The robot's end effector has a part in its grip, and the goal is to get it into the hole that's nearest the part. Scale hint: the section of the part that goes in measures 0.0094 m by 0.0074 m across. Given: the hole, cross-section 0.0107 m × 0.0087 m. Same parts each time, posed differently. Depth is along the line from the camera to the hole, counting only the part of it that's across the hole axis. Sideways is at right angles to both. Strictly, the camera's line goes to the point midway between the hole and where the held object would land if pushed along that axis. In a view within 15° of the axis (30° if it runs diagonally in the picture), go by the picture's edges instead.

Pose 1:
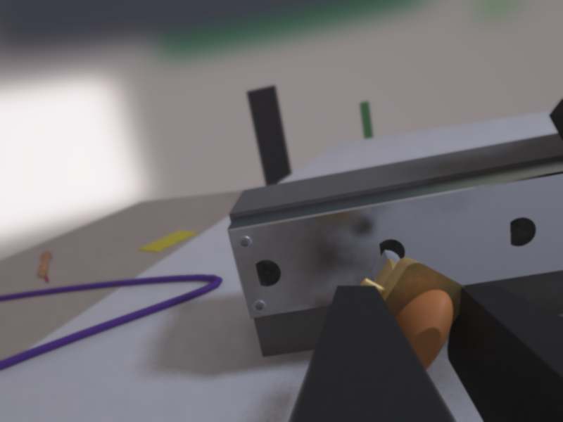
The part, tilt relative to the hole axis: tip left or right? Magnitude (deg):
3 degrees right
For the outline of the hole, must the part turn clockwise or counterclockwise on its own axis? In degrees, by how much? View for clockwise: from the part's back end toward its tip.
38 degrees counterclockwise
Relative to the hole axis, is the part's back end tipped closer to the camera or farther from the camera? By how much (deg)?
9 degrees closer

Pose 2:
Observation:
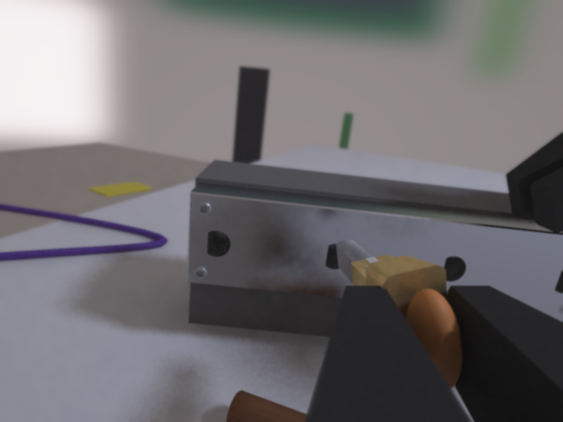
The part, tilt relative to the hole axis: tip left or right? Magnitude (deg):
11 degrees left
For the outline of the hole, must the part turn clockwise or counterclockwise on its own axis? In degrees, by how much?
15 degrees clockwise

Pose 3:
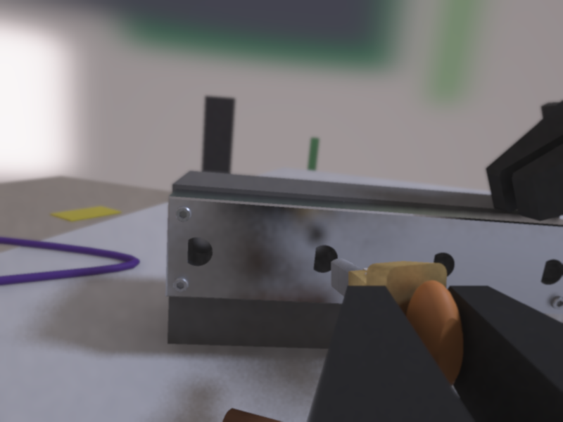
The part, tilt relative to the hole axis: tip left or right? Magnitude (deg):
10 degrees left
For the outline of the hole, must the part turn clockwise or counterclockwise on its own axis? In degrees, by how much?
5 degrees clockwise
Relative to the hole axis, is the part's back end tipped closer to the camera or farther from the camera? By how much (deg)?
2 degrees closer
